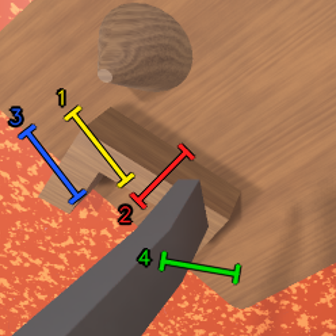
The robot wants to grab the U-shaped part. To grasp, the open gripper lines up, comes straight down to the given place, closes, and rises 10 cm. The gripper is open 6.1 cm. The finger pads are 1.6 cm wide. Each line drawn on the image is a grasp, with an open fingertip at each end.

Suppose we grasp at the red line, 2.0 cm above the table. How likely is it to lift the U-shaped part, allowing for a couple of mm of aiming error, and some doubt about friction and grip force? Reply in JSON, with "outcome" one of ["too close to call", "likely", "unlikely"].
{"outcome": "likely"}
